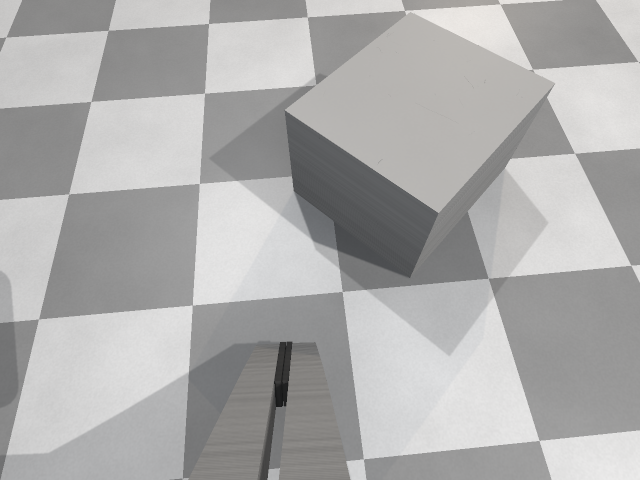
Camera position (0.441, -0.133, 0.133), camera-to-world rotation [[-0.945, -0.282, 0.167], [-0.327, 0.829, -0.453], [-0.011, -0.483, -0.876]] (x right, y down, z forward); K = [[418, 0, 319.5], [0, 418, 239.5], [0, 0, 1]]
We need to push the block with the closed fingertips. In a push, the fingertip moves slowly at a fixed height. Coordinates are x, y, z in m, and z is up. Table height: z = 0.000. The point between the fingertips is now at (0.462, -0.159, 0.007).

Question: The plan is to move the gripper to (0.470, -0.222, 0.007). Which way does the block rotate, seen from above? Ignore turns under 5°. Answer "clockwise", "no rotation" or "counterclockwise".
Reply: clockwise
